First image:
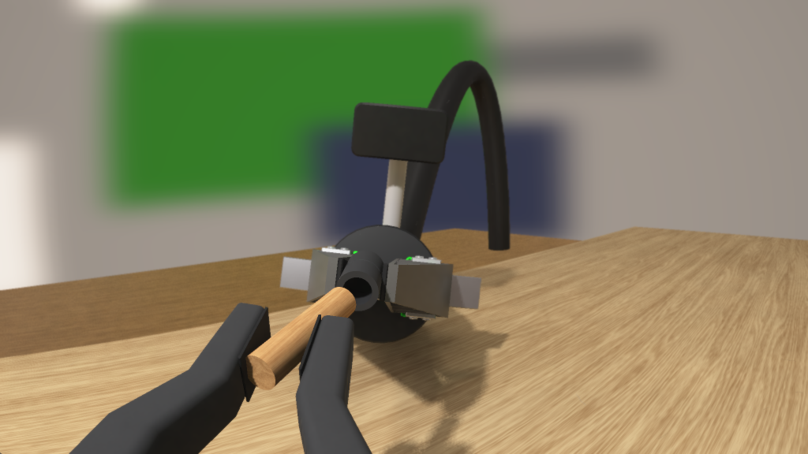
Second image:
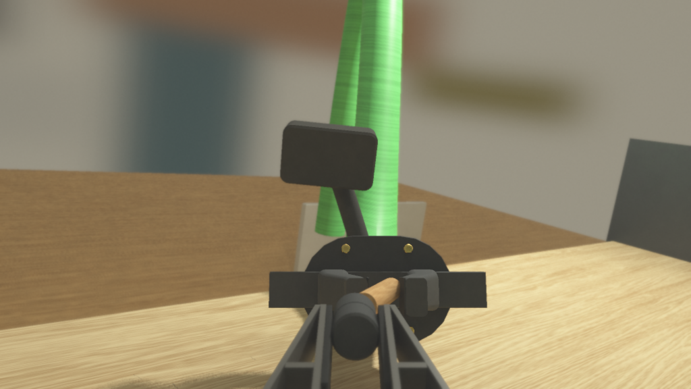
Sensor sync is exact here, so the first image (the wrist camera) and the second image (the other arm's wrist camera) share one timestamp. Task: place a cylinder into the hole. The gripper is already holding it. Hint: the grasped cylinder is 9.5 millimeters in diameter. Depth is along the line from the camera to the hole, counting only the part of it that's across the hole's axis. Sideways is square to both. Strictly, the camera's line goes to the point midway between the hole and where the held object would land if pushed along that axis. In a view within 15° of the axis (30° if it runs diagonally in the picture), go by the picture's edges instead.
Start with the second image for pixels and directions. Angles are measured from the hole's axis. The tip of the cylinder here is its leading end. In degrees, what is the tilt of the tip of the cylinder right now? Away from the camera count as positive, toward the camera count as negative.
-6°

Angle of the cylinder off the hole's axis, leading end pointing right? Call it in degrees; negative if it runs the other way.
-18

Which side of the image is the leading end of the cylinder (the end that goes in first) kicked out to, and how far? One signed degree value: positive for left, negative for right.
18°

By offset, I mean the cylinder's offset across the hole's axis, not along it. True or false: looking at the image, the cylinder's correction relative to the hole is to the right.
False

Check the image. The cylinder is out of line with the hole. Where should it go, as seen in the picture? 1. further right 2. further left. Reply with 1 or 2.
2
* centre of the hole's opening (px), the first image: (357, 291)
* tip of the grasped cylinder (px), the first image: (342, 301)
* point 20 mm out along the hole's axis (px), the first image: (347, 317)
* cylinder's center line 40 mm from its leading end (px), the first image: (263, 368)
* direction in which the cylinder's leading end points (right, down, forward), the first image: [0.35, -0.26, 0.90]
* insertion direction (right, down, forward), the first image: [0.04, -0.23, 0.97]
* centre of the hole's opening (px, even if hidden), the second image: (354, 313)
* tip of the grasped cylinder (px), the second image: (364, 306)
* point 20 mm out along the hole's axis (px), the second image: (354, 298)
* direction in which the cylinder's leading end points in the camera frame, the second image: [-0.31, -0.04, -0.95]
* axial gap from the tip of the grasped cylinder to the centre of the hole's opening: 9 mm
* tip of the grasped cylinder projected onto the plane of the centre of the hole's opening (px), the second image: (364, 313)
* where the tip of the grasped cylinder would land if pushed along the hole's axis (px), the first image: (346, 290)

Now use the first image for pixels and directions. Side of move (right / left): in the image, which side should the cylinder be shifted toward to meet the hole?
Right

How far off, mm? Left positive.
3 mm
